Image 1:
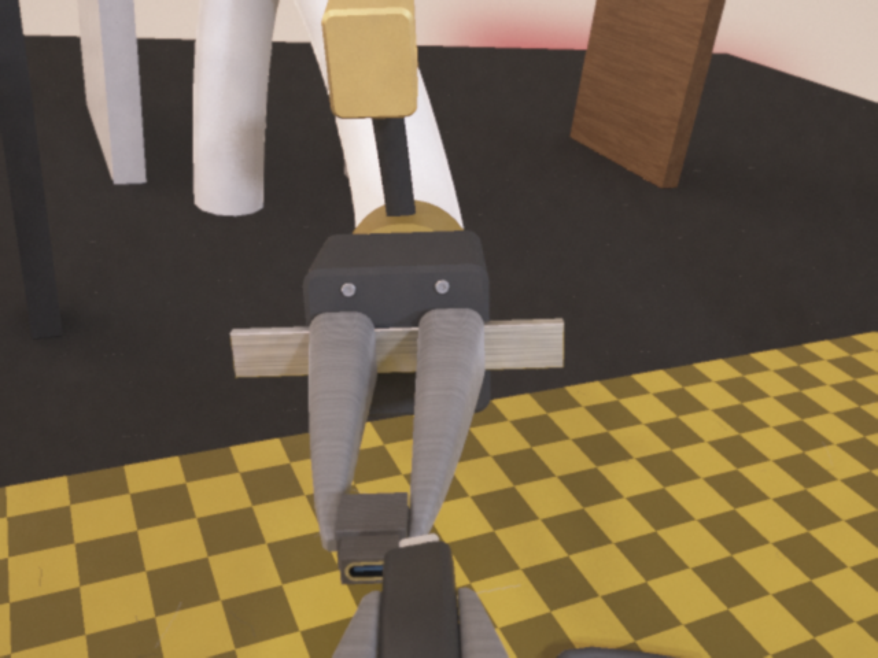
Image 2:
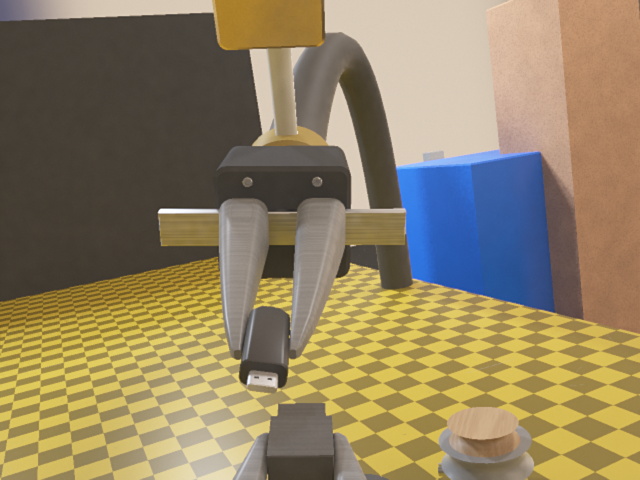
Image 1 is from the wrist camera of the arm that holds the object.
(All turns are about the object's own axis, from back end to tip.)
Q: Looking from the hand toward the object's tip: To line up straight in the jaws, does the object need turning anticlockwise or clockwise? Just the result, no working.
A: clockwise
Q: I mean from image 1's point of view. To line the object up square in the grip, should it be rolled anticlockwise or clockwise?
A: clockwise
